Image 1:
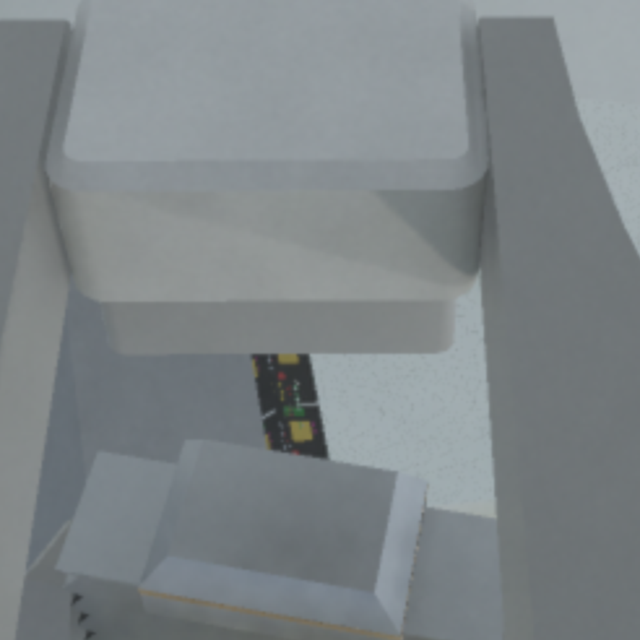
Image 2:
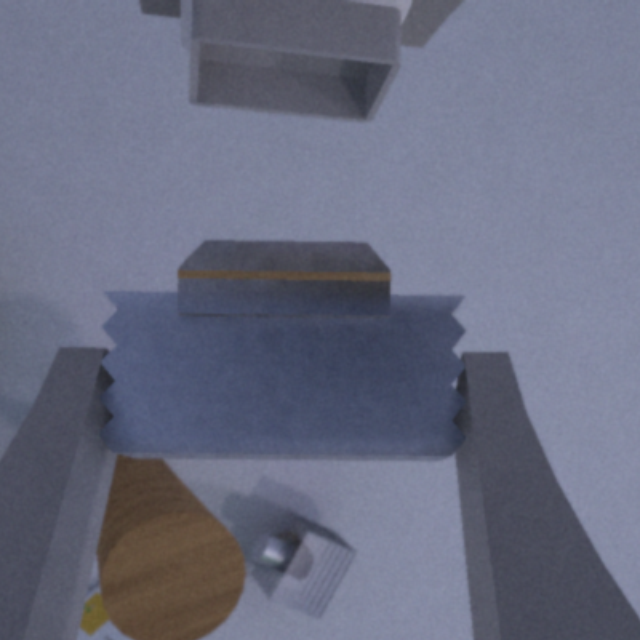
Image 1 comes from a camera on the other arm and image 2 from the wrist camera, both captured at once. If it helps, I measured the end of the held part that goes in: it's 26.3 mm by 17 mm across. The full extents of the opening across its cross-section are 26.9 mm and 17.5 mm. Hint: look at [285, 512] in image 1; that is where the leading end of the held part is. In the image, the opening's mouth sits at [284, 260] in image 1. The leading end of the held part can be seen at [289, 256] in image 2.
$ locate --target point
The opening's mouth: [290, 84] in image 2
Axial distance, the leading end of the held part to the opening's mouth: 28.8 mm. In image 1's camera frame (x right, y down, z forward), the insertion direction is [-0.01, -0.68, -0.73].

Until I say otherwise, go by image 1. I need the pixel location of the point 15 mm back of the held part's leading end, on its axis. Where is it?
[291, 580]

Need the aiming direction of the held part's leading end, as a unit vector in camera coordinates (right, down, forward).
[-0.01, -0.68, -0.73]

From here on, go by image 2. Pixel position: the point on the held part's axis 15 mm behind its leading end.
[287, 366]

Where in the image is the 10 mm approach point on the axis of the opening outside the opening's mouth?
[289, 149]

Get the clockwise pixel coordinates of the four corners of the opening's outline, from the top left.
[200, 42], [392, 64], [365, 119], [196, 102]

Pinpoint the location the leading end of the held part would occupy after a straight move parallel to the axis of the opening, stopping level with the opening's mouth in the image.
[292, 51]

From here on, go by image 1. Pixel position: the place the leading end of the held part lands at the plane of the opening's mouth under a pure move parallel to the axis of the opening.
[269, 345]

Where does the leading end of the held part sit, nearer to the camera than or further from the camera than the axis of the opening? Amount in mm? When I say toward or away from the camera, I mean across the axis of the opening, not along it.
9.0 mm nearer

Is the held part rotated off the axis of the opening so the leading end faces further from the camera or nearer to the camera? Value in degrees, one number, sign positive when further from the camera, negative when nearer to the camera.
0

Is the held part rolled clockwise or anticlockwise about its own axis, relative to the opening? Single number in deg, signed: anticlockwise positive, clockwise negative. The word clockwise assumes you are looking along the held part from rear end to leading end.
11
